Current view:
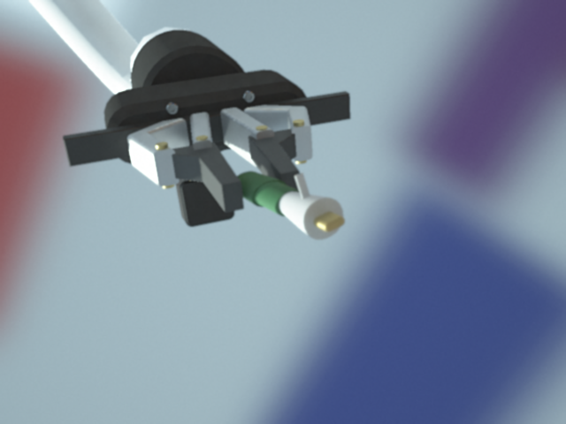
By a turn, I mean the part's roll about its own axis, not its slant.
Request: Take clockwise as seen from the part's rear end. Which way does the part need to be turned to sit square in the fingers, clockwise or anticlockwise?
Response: anticlockwise
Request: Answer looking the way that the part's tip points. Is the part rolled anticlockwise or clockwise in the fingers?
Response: clockwise
